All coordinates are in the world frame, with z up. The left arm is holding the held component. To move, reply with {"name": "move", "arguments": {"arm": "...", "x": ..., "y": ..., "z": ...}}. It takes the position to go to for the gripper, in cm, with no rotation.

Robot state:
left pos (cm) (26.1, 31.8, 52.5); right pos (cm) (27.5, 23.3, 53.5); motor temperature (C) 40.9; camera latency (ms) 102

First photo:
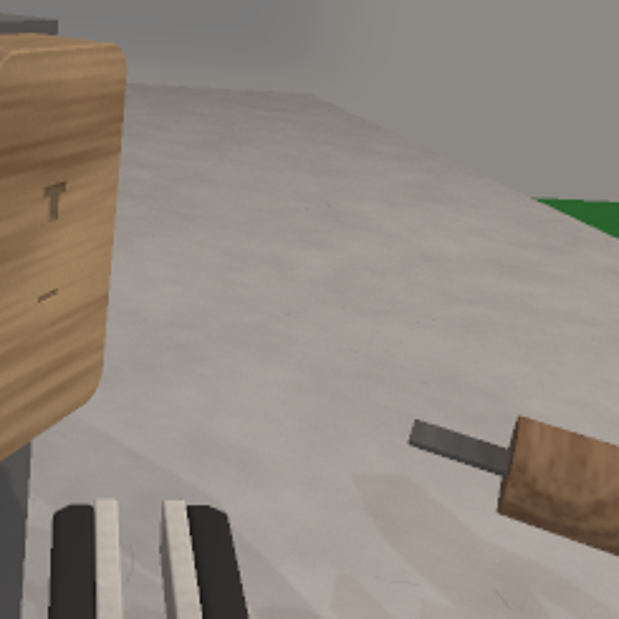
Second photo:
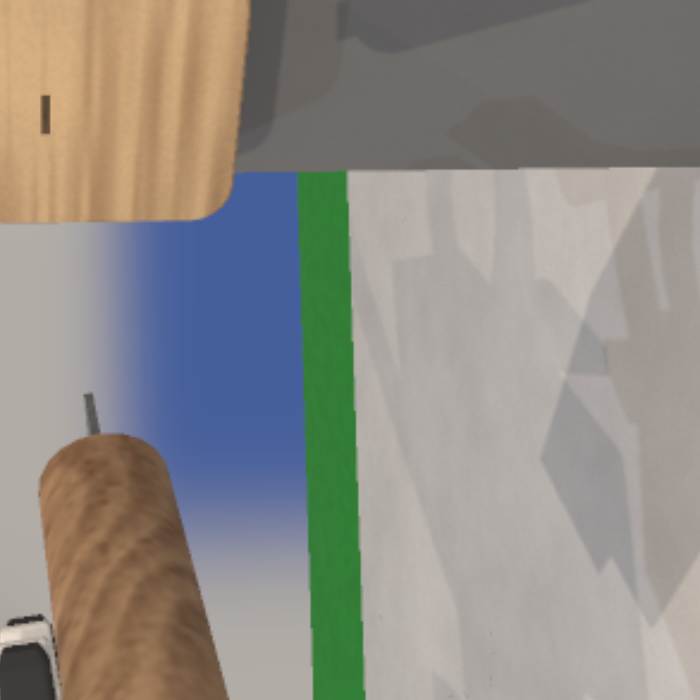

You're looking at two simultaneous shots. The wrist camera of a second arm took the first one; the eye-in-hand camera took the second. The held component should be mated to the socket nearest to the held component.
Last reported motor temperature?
40.9 C
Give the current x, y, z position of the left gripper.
(26.1, 31.8, 52.5)
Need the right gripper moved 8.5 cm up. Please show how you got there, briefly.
Now at (27.5, 23.3, 53.5)
Move by (0.0, 0.0, 8.5)
x: 27.5 + 0.0 = 27.5
y: 23.3 + 0.0 = 23.3
z: 53.5 + 8.5 = 62.0
Final answer: {"name": "move", "arguments": {"arm": "right", "x": 27.5, "y": 23.3, "z": 62.0}}
